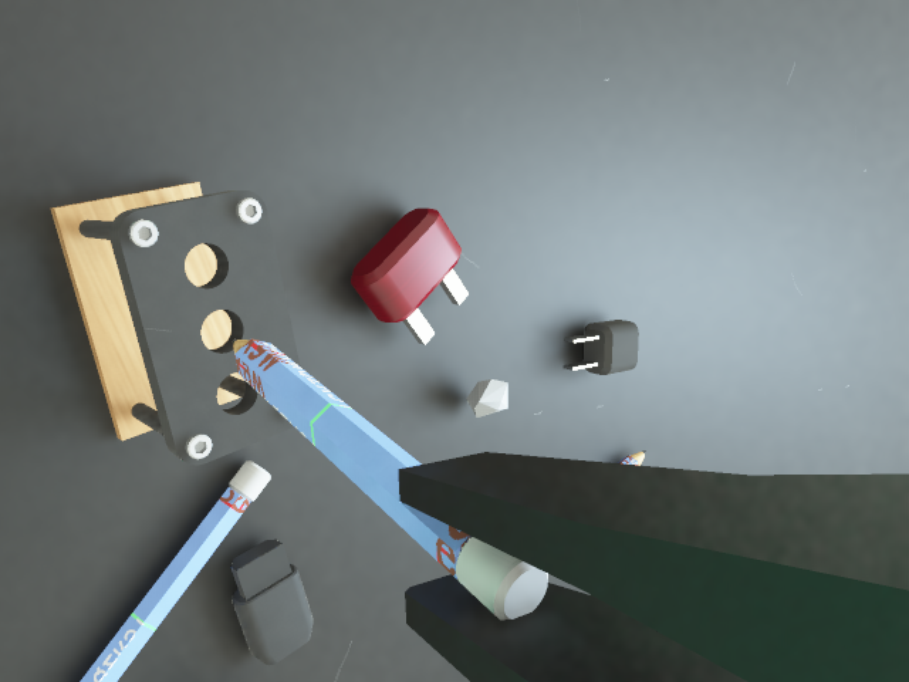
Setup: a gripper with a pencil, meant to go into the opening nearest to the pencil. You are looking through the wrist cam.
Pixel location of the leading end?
[234, 341]
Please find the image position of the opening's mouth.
[222, 331]
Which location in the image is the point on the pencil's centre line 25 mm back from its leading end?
[276, 377]
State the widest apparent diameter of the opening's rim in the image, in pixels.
45 px
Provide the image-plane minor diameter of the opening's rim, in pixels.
42 px
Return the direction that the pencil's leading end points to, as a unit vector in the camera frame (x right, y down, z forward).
[-0.59, -0.33, 0.74]
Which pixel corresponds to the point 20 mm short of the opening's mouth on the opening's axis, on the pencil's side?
[257, 341]
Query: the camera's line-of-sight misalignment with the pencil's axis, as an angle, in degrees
29°
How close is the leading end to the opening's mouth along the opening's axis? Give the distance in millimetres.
11.5 mm
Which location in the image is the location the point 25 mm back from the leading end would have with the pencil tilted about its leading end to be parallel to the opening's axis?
[282, 356]
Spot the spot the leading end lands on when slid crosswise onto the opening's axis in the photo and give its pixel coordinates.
[242, 337]
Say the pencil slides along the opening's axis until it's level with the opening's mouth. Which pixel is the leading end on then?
[215, 335]
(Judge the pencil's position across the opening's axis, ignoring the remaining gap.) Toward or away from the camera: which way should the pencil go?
Away from the camera
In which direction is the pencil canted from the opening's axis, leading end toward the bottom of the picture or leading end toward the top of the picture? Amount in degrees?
Up, 11°
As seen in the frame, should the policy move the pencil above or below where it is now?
Above
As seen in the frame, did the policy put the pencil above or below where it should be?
Below
